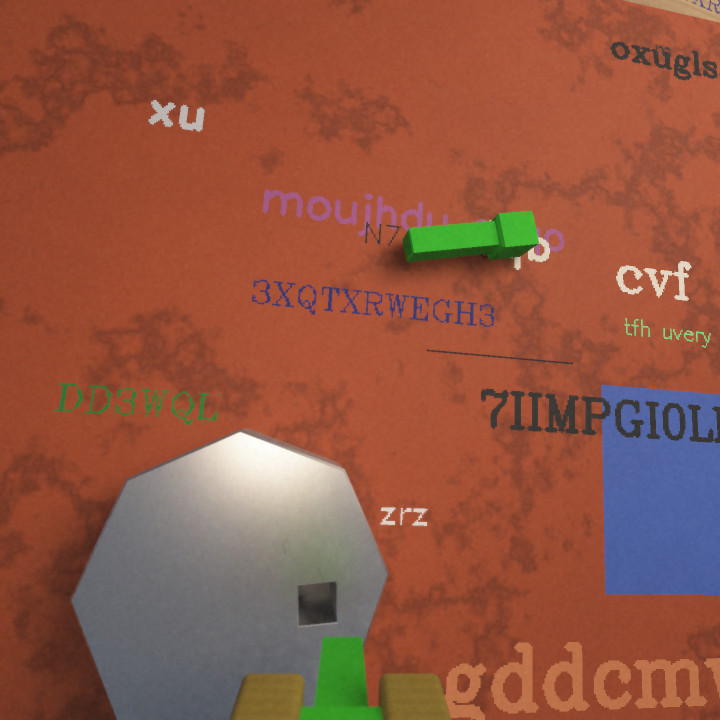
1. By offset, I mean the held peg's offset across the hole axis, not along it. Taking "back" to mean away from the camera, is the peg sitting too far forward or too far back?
too far back

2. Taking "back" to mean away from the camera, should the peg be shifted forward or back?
forward

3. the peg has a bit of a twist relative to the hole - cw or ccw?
cw

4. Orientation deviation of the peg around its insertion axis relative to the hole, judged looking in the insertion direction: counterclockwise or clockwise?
clockwise

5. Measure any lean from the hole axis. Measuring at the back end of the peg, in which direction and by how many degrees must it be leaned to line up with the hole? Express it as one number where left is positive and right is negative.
-6°

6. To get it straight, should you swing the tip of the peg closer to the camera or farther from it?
closer

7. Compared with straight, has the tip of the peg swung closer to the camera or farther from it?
farther

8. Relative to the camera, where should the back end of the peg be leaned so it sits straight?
Away from the camera

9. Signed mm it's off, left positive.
-3.0 mm

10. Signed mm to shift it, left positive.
3.0 mm
